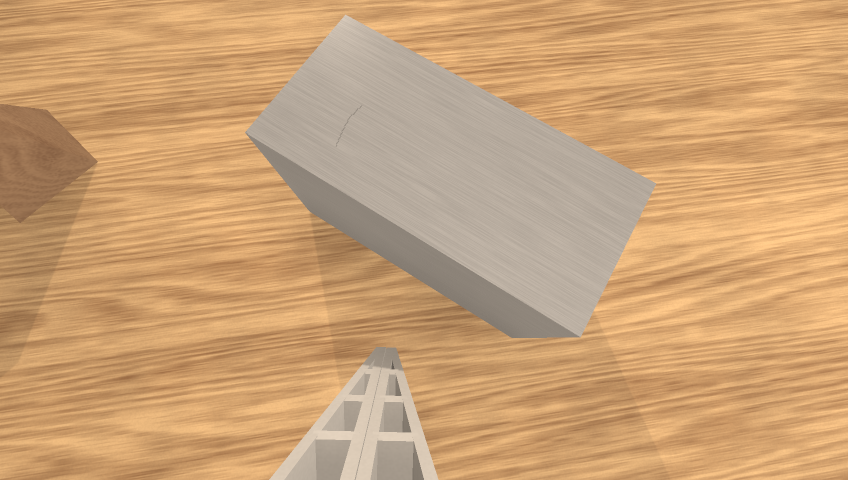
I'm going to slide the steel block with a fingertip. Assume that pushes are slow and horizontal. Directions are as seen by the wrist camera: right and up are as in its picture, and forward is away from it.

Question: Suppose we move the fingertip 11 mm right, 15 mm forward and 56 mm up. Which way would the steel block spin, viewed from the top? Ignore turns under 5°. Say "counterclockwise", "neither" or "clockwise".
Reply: clockwise

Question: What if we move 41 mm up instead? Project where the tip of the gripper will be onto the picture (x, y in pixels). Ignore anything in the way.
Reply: (386, 246)
